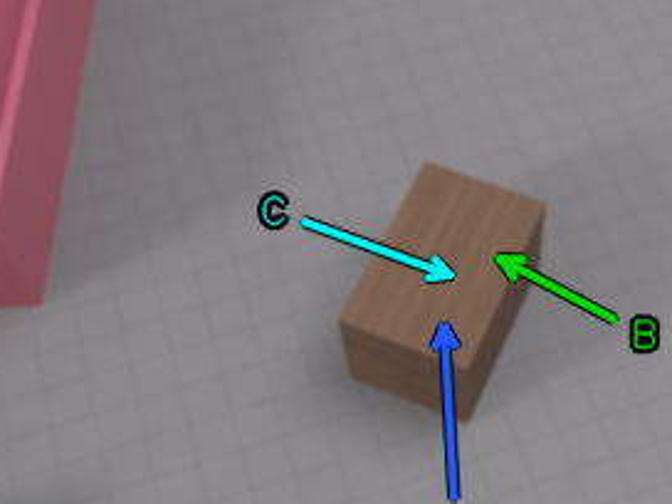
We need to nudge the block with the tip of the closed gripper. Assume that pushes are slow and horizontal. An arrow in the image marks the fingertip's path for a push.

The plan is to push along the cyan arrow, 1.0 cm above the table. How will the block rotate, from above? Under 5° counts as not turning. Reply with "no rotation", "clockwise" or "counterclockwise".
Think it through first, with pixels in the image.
The push goes from (304, 222) to (450, 275).
In the image, it goes mostly right.
The center of mass is at (446, 291). Projected to the push's height, it's at (447, 306).
The push's line passes above the center of mass.
Pushing right, above the center of mass, turns it clockwise.
Answer: clockwise
